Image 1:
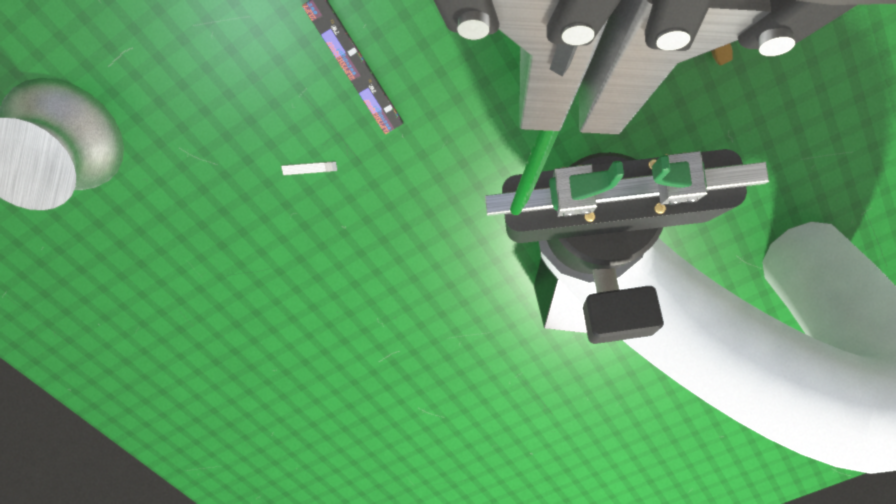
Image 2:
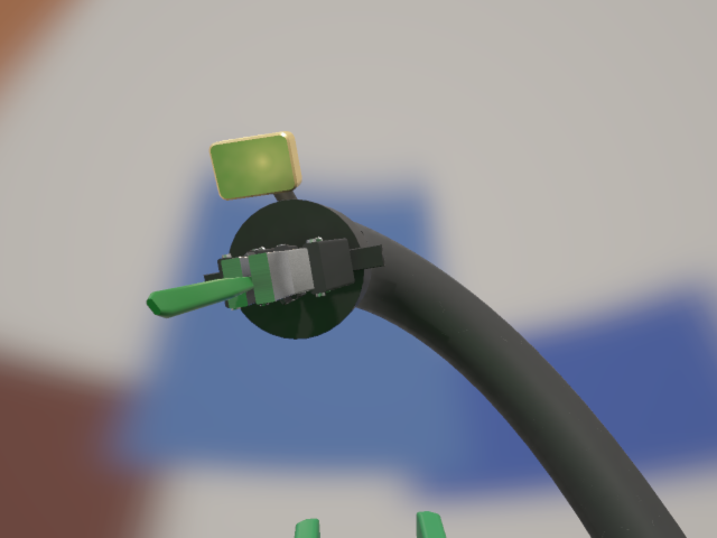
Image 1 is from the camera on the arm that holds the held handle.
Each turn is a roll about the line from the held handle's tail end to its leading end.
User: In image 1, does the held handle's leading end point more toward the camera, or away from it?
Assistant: away
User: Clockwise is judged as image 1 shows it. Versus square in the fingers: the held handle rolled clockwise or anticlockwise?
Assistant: clockwise
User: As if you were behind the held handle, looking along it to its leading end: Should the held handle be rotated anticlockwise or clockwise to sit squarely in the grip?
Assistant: anticlockwise
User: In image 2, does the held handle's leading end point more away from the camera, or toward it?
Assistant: toward
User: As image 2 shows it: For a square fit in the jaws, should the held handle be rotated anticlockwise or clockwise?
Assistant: clockwise
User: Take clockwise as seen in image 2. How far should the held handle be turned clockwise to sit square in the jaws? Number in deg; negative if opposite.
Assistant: 30
